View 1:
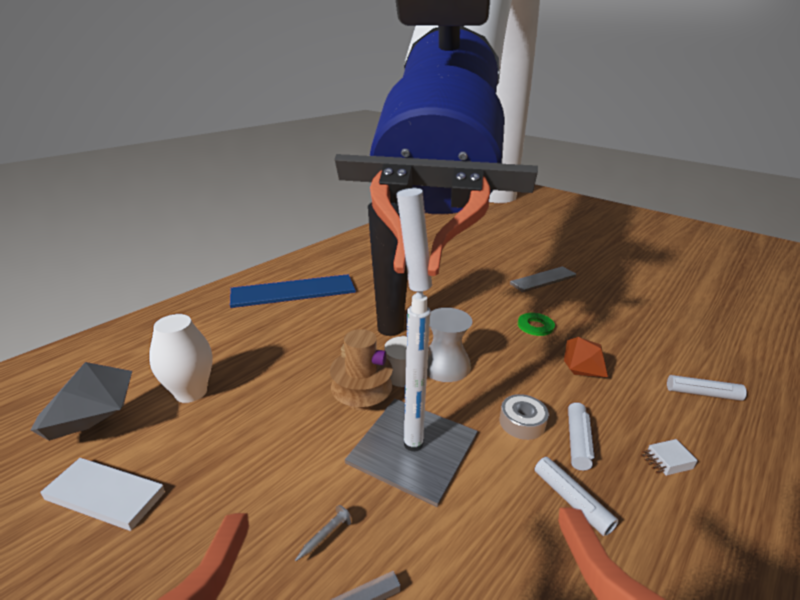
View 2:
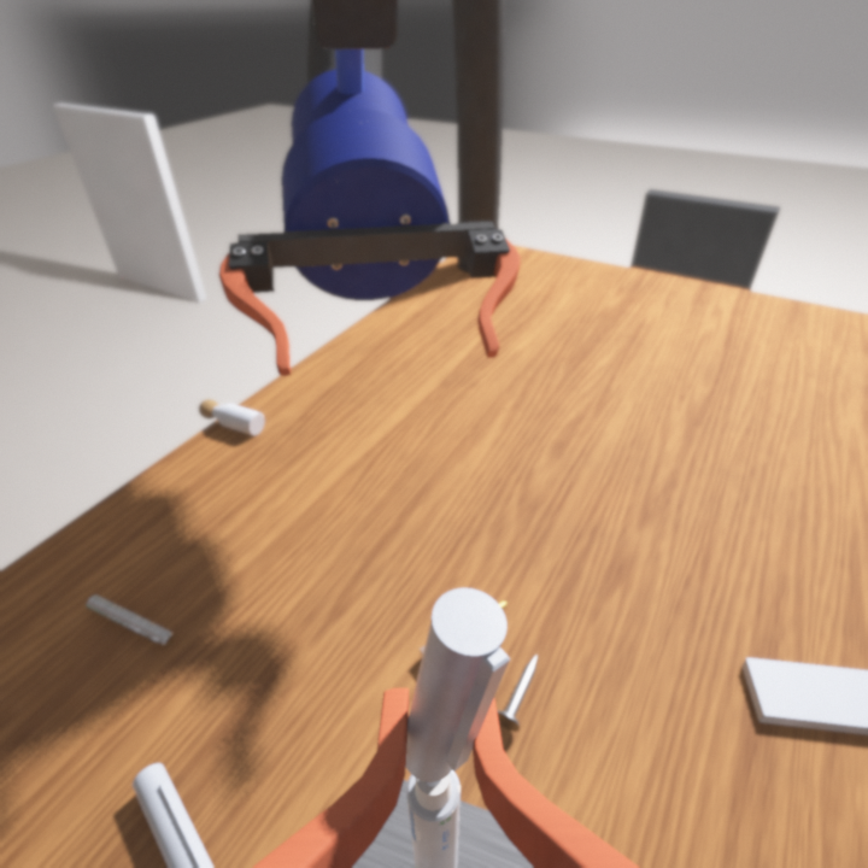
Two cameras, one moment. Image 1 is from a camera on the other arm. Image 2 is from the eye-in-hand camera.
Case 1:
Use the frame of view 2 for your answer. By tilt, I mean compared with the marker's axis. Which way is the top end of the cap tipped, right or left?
It's tipped right.

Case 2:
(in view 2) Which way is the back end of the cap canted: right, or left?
It's canted right.

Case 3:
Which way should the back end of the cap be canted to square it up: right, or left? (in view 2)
It should be canted left.

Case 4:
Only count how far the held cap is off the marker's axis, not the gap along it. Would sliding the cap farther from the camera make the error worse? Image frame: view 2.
Yes

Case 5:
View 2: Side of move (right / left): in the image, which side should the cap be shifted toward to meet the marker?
Right
